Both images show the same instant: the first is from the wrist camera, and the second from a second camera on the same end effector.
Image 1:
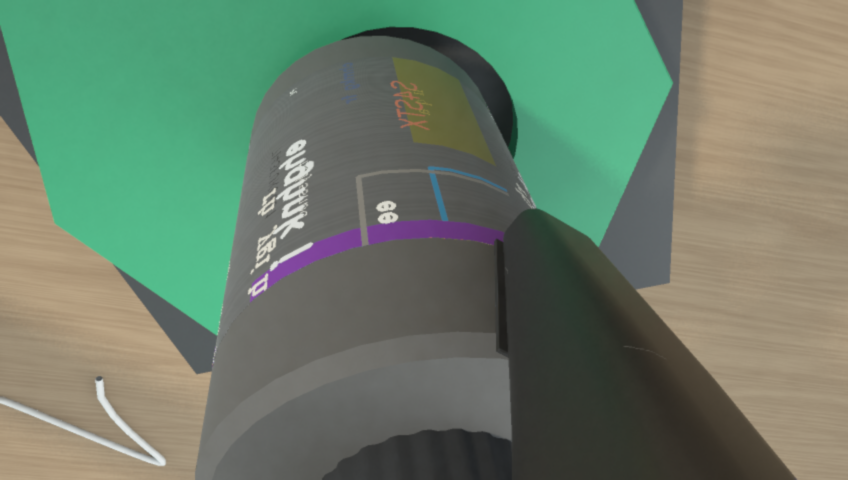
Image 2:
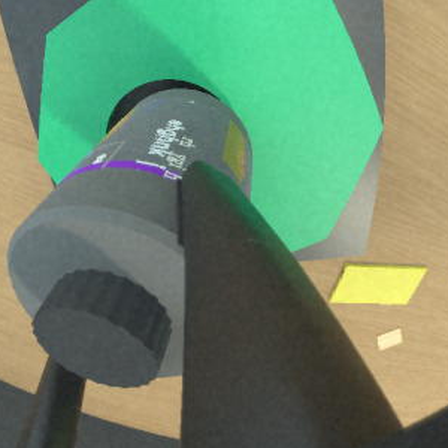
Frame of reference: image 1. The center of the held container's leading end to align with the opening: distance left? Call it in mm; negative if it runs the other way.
-7

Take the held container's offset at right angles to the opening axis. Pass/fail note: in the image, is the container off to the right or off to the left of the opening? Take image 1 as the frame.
Off to the left
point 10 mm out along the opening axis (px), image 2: [168, 155]
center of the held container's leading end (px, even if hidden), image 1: [374, 150]
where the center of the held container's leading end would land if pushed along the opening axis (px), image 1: [374, 141]
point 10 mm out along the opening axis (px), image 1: [400, 164]

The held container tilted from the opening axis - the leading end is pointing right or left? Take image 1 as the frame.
left

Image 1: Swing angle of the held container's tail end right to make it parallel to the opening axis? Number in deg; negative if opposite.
-5
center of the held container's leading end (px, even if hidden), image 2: [184, 154]
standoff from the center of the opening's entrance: 5 mm
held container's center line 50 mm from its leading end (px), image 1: [393, 280]
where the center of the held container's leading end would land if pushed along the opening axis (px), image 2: [185, 149]
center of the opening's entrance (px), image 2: [171, 145]

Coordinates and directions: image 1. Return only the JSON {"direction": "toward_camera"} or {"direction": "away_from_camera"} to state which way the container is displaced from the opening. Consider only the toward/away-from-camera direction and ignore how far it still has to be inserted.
{"direction": "toward_camera"}

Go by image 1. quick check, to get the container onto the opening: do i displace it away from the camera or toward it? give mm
away from the camera, 1 mm
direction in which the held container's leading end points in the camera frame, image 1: [-0.14, -0.63, 0.77]
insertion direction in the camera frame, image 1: [-0.05, -0.63, 0.77]
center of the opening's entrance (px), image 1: [399, 144]
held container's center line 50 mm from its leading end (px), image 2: [156, 215]
